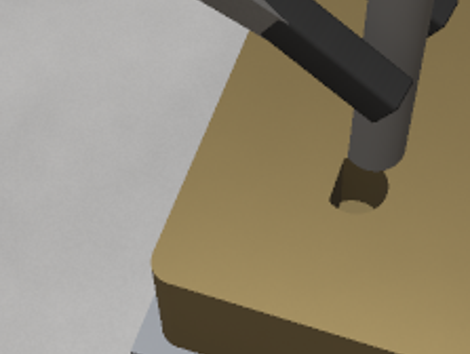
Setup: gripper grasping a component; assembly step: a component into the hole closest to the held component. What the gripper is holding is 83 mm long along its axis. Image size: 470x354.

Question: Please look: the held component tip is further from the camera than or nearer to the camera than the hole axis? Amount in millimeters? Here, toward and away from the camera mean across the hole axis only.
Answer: nearer, 4.9 mm
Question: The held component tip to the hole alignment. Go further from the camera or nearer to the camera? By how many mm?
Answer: further, 4.9 mm
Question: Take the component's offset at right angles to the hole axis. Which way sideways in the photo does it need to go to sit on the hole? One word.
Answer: left
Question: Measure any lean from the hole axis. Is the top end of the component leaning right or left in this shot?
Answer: Right.
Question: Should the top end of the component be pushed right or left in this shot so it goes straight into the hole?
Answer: Left.
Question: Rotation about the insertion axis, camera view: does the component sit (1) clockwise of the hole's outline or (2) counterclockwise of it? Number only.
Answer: 1
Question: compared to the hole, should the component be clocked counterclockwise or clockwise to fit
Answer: counterclockwise
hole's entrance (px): [355, 185]
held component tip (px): [374, 144]
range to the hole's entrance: 30.1 cm
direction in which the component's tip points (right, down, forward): [-0.05, 0.58, 0.81]
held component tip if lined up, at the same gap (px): [361, 122]
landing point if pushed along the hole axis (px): [368, 206]
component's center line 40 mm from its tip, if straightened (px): [386, 26]
